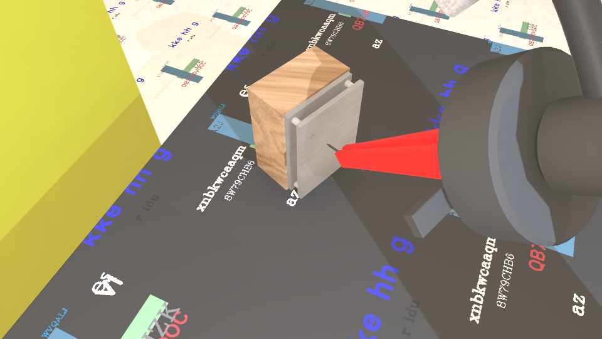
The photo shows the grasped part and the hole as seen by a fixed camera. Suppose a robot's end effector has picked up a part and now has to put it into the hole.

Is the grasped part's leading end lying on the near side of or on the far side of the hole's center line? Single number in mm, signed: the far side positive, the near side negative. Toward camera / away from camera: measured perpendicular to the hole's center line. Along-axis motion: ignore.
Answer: +8
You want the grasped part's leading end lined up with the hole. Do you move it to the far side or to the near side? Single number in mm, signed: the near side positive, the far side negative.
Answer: +8
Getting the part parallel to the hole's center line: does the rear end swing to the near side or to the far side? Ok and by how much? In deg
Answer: Unclear from this view: probably between 28 degrees to the near side and 8 degrees to the far side. A closer look or another angle would help.
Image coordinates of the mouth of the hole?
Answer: (312, 136)
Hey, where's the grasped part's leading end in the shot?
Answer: (326, 143)
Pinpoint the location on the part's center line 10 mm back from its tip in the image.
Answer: (336, 150)
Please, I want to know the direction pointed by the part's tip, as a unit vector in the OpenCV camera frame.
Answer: [-0.72, -0.53, 0.46]
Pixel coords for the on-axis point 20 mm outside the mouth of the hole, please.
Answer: (331, 151)
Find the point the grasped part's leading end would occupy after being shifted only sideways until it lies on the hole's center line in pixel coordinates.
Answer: (321, 143)
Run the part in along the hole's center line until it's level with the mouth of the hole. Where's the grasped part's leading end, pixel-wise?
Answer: (317, 137)
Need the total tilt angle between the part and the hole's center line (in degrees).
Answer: 3
